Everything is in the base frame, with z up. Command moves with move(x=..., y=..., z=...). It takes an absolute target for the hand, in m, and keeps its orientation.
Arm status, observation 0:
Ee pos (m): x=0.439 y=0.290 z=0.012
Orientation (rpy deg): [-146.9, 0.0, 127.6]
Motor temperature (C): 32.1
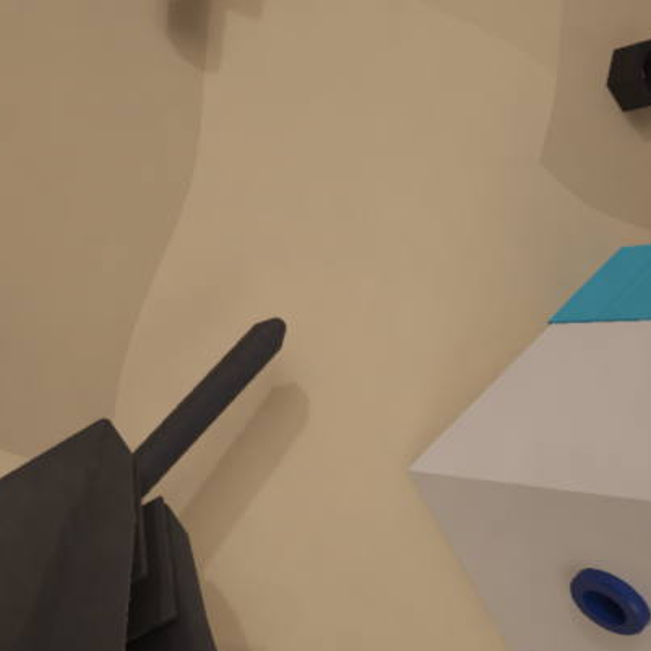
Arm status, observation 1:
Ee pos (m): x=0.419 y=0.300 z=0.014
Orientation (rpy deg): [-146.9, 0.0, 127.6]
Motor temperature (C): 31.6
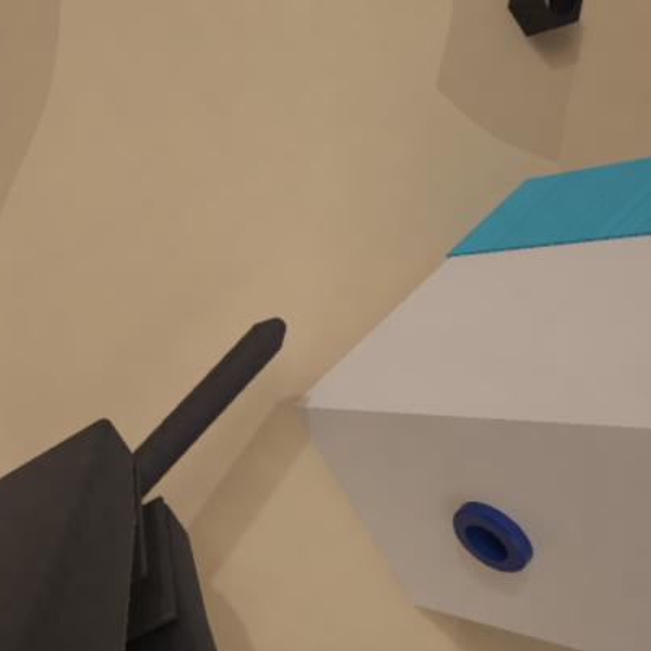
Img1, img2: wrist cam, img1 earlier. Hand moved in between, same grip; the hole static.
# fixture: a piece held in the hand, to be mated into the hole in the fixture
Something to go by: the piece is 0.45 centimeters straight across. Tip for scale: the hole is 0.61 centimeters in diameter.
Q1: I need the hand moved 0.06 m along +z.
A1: move(x=0.419, y=0.300, z=0.074)
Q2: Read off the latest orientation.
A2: [-146.9, 0.0, 127.6]
